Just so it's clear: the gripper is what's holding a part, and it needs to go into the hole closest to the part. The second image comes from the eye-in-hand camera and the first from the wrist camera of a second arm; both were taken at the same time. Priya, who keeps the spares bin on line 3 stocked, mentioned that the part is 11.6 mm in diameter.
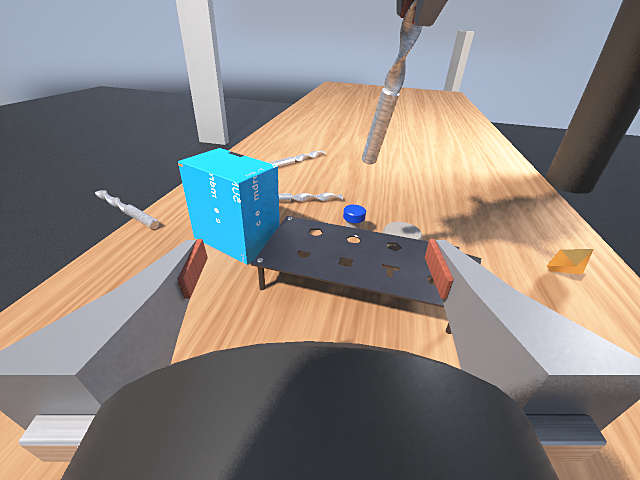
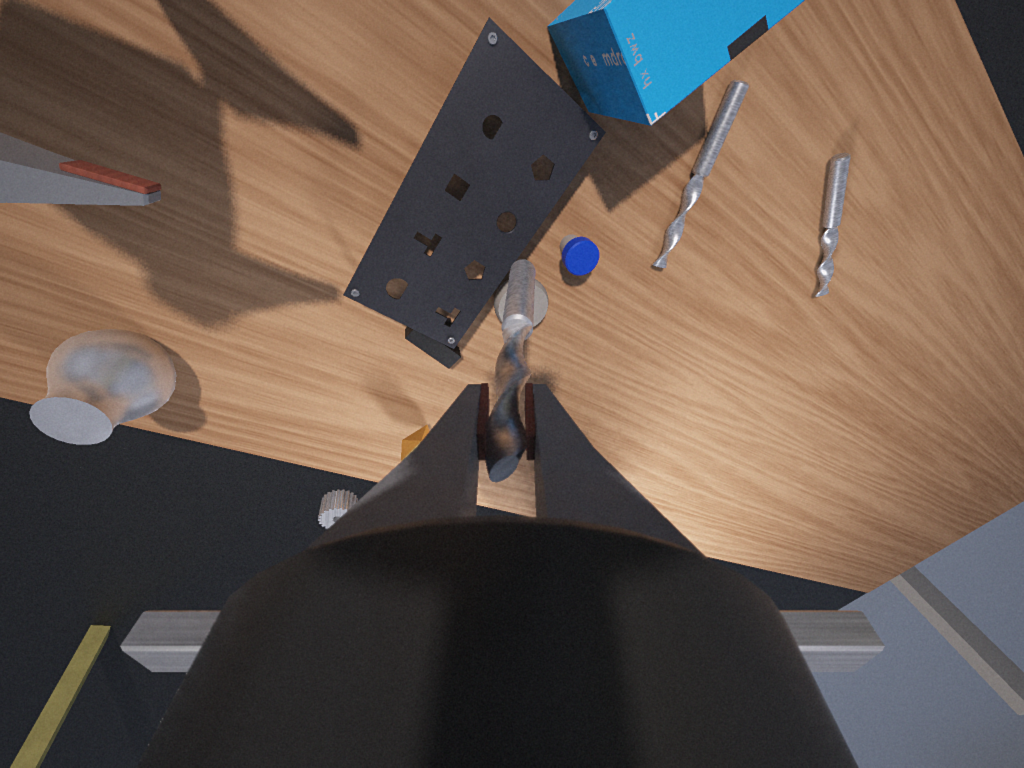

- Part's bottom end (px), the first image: (368, 160)
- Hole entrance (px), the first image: (353, 238)
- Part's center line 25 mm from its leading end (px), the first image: (378, 130)
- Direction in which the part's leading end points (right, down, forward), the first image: [-0.16, 0.66, 0.73]
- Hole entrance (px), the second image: (506, 222)
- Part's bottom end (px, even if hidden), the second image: (522, 270)
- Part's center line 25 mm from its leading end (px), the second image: (520, 295)
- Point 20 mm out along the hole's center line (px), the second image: (513, 232)
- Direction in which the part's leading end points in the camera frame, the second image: [0.06, -0.62, 0.78]
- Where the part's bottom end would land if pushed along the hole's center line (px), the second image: (495, 223)
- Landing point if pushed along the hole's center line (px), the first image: (357, 243)
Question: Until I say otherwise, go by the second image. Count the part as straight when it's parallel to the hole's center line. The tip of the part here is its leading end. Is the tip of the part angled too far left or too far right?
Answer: Too far right
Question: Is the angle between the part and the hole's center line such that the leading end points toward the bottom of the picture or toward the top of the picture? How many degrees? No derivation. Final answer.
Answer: Up, 2°
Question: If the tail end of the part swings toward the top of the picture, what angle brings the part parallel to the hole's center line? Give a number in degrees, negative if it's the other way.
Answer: +2
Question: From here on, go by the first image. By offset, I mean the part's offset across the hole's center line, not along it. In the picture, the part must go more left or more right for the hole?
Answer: More left
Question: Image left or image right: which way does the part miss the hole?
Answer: Image right
